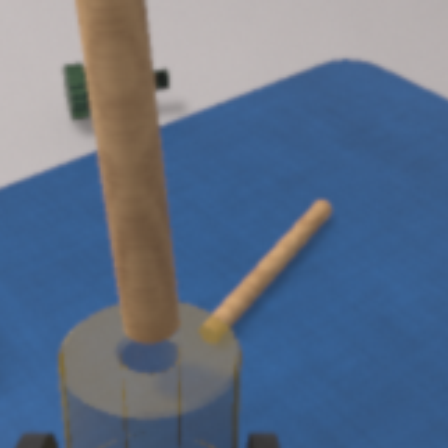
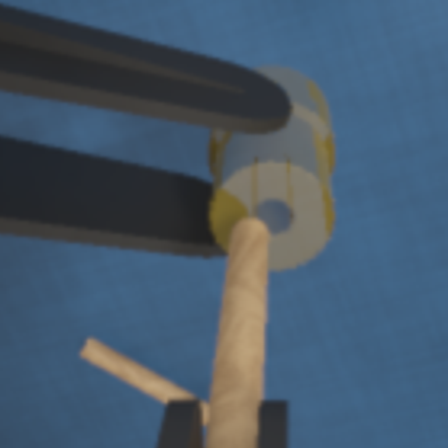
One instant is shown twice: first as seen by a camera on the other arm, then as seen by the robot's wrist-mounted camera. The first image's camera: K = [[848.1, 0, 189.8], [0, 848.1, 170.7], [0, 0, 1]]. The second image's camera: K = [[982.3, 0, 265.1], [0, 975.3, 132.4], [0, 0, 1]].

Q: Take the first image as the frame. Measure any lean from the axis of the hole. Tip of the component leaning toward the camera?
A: No
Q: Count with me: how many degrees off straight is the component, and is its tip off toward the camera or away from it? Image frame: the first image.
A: 2 degrees, away from the camera.
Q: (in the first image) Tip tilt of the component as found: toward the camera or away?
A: As found, the tip is tilted 2° away from the camera.
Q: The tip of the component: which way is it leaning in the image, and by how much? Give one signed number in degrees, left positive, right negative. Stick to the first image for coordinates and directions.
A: -5°
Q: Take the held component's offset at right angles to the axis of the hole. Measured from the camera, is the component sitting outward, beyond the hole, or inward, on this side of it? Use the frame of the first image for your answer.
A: Inward
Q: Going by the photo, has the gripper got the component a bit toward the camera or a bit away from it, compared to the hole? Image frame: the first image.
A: A bit toward the camera, 3.3 mm.
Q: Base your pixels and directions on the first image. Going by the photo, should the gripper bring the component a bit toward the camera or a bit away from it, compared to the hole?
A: A bit away from the camera, 3.3 mm.
